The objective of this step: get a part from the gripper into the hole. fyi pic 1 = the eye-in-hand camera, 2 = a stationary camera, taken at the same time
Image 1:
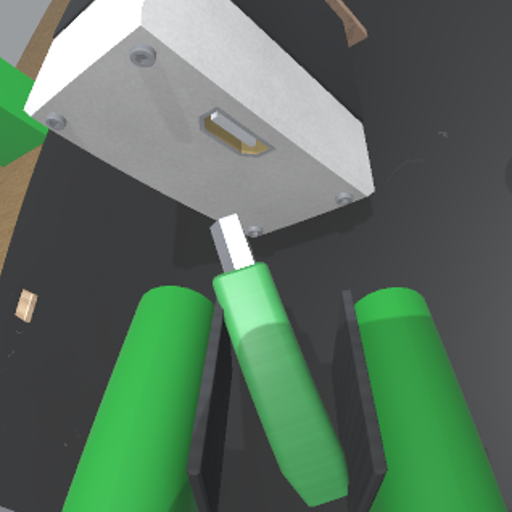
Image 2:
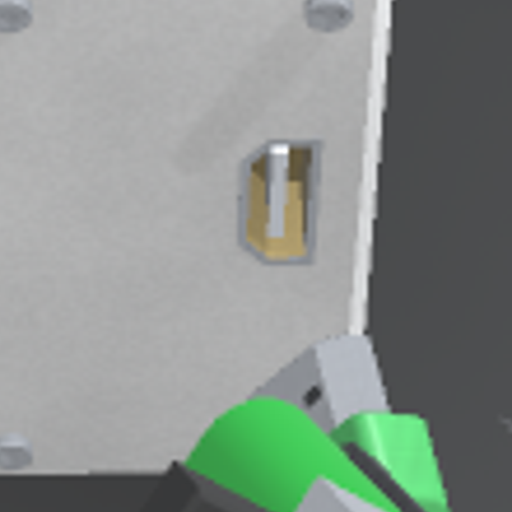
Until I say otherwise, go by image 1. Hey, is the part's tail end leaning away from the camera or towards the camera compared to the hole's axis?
Away
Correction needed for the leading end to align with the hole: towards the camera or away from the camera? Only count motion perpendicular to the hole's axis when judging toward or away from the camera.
Away
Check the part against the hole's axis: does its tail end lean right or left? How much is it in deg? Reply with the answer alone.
Right, 18°
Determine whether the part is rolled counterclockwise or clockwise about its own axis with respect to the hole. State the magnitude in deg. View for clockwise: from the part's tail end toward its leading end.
Clockwise, 32°
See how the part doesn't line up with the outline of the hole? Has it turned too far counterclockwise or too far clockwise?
clockwise
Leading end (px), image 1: (229, 232)
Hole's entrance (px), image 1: (234, 136)
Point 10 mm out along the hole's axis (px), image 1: (232, 182)
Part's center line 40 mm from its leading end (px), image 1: (322, 474)
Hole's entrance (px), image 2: (278, 202)
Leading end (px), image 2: (300, 370)
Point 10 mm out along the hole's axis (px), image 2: (282, 289)
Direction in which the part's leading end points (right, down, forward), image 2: [-0.23, -0.92, 0.31]
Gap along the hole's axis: 20 mm
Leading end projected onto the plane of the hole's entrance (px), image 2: (290, 190)
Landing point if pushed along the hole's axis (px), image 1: (232, 130)
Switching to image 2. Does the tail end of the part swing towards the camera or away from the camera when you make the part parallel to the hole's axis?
Towards
